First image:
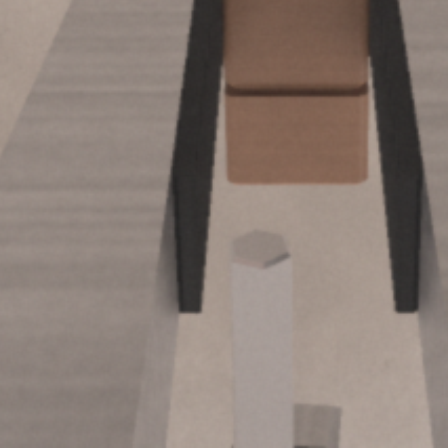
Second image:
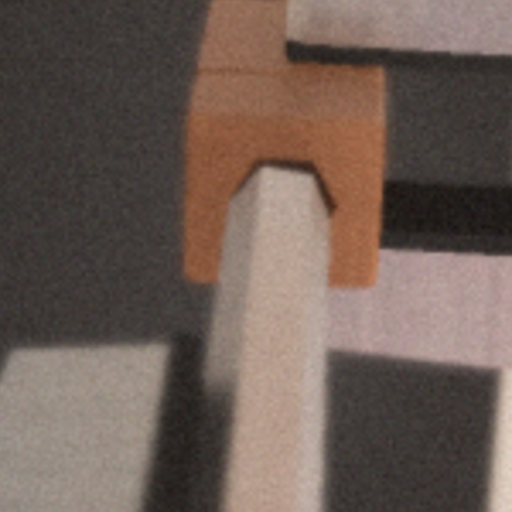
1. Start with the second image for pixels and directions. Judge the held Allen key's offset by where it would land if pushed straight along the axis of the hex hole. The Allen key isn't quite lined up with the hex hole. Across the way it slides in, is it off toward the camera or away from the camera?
toward

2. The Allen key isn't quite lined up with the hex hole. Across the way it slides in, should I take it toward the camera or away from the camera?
away

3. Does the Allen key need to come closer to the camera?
No.

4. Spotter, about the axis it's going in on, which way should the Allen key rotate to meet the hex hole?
Counterclockwise
